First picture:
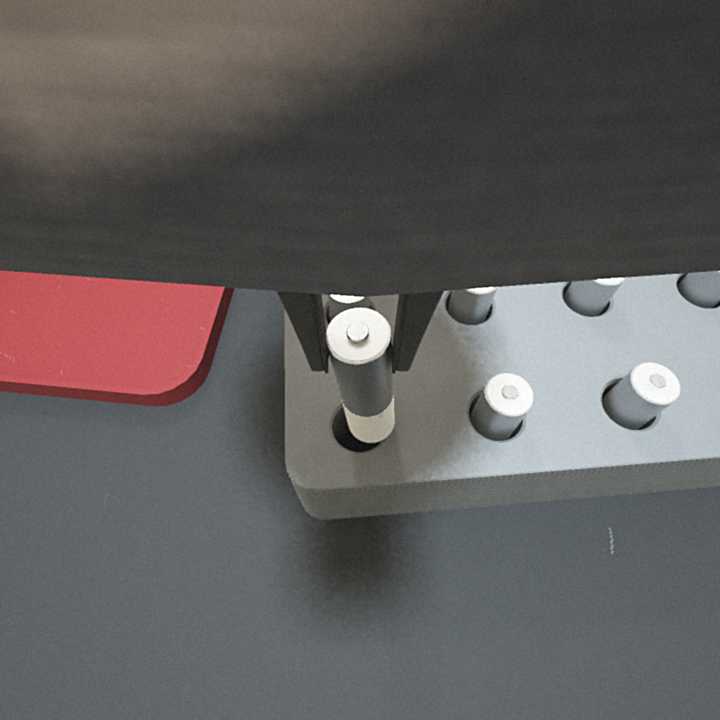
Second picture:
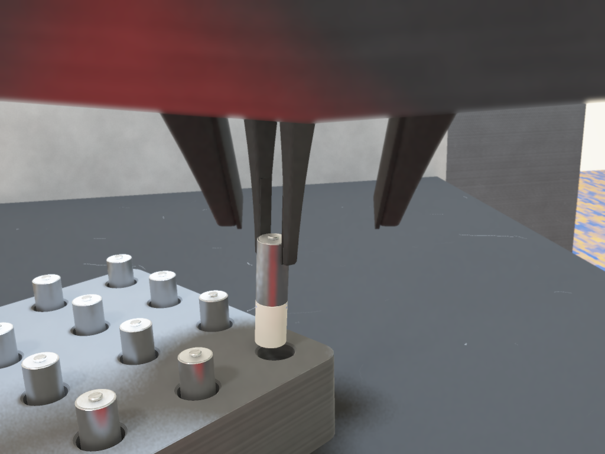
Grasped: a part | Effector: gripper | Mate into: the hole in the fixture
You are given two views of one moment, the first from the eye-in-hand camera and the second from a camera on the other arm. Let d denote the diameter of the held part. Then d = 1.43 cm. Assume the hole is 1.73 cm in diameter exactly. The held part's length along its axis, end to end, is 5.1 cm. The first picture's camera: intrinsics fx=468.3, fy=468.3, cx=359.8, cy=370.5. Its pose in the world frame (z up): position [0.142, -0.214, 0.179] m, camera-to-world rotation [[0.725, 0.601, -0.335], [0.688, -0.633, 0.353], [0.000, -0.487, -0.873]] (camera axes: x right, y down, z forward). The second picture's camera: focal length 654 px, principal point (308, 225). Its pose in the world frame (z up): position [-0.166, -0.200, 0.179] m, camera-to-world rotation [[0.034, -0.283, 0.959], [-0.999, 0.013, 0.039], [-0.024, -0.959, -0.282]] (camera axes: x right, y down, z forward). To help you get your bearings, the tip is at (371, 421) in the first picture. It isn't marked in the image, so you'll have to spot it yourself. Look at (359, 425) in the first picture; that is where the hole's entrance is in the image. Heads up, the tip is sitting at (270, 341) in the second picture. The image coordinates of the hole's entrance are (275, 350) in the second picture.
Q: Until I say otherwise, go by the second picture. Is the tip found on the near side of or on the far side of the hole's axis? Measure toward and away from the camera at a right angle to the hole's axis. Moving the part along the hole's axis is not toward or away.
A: Far side
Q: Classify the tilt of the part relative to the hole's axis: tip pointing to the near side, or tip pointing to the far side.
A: Far side
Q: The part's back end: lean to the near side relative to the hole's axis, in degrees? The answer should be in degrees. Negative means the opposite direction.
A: 2.8
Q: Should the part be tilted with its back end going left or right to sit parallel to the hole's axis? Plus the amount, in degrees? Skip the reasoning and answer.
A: Left, 3.7°
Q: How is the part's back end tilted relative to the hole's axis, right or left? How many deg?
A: Right, 3.7°
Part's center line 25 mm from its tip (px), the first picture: (365, 385)
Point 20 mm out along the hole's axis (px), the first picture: (359, 397)
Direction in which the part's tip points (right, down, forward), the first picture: [0.08, 0.47, 0.88]
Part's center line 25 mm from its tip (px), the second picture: (271, 291)
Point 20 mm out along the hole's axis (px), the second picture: (274, 309)
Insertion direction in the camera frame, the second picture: [0.02, 0.96, 0.28]
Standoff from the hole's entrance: 3.3 mm
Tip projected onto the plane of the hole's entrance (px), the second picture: (270, 347)
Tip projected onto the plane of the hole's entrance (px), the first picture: (371, 425)
